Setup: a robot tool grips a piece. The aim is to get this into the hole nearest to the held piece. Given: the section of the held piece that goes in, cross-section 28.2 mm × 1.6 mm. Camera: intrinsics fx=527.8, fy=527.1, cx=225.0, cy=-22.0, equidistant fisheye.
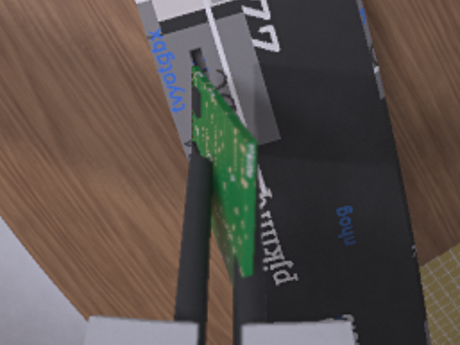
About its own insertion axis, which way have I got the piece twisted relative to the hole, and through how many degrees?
Clockwise, through 18 degrees.
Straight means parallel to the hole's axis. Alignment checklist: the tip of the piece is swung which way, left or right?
left
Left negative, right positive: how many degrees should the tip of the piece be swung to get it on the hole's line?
10°
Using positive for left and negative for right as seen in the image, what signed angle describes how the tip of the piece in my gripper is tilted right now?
10°
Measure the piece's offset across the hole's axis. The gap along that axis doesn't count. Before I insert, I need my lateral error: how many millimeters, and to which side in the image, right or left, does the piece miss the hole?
3.4 mm, left
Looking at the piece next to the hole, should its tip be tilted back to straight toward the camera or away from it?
Its tip should be tilted back toward the camera.
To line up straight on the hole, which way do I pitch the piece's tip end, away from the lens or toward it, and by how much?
Toward the lens, 6°
